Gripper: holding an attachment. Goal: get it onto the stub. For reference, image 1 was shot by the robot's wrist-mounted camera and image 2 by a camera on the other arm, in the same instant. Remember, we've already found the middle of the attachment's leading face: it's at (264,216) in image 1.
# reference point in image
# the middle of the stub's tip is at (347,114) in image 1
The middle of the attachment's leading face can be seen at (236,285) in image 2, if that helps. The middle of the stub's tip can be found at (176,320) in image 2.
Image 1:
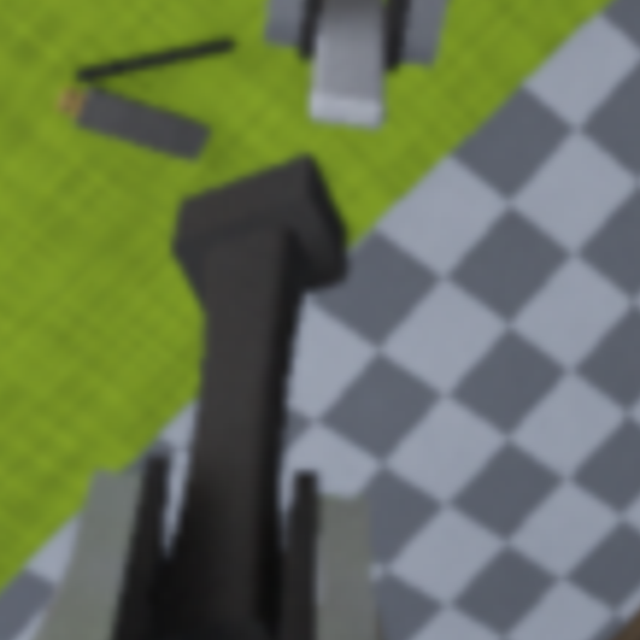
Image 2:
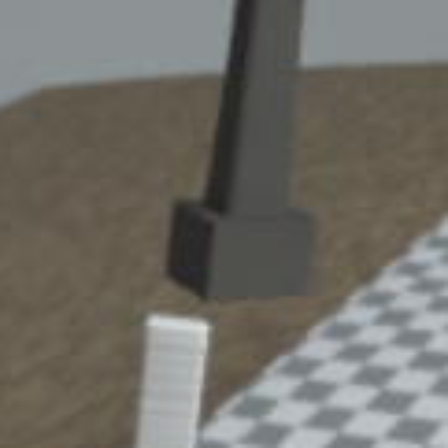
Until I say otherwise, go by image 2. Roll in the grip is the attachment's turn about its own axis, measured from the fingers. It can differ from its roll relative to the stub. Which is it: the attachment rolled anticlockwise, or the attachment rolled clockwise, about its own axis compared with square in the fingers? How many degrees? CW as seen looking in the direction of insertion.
anticlockwise, 29°
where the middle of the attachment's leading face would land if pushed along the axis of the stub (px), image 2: (236,290)
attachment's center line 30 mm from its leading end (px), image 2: (263,58)
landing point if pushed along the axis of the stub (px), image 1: (264,213)
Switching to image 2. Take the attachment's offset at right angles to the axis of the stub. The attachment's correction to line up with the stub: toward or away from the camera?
Toward
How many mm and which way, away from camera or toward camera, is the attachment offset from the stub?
13 mm away from the camera.
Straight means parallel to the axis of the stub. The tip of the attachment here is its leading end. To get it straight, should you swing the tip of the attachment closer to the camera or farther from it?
farther
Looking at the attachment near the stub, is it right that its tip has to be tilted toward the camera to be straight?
No
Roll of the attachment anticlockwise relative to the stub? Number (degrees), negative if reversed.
31
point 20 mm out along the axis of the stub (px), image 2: (194,160)
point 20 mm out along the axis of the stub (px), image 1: (343,194)
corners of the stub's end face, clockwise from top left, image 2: (149,314), (204,320), (204,326), (148,320)
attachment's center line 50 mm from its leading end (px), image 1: (232,488)
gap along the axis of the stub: 1 mm
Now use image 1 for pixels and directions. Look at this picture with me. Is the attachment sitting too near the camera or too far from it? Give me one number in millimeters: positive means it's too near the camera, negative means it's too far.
-13 mm
